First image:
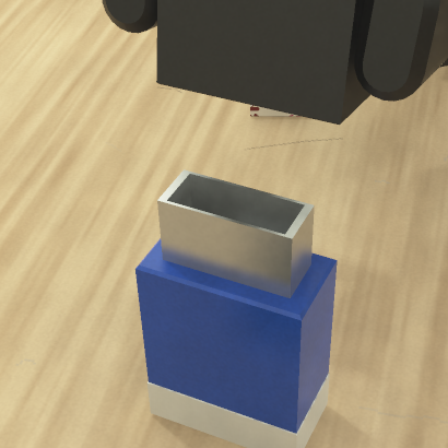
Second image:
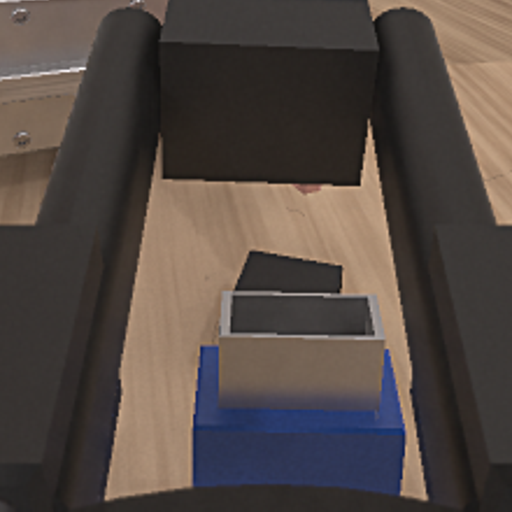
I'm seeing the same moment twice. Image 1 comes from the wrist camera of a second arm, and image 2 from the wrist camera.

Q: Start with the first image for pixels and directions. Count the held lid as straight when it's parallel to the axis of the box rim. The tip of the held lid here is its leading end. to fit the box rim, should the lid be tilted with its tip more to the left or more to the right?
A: right
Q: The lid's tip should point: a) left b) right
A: b
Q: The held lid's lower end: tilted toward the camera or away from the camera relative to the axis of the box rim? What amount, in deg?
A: toward, 11°
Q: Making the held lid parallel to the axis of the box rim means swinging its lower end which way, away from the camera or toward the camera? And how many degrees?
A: away, 11°
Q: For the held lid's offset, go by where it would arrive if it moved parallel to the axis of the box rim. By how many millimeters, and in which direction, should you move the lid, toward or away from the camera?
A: 6.6 mm away from the camera
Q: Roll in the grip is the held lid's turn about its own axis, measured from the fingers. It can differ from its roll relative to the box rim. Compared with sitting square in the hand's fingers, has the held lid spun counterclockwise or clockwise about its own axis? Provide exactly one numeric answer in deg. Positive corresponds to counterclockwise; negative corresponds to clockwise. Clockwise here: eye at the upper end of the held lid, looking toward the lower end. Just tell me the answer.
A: 0
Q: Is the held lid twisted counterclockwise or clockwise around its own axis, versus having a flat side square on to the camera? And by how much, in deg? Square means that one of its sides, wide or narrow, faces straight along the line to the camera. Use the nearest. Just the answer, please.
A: clockwise, 22°
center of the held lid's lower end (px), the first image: [264, 90]
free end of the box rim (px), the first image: [235, 202]
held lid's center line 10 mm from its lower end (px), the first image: [269, 22]
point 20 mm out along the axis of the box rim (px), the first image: [233, 100]
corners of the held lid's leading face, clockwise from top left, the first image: [156, 84], [197, 59], [370, 97], [340, 126]
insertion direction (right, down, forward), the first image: [-0.01, 0.73, 0.68]
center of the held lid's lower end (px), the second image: [261, 152]
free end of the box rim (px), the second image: [301, 314]
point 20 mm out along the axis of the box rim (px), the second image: [307, 201]
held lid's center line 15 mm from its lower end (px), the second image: [266, 71]
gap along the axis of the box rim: 25.6 mm
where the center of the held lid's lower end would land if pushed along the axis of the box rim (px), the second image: [256, 295]
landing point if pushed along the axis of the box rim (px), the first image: [263, 227]
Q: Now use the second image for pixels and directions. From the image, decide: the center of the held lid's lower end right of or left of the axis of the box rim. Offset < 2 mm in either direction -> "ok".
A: left
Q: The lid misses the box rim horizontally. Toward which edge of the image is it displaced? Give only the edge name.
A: left
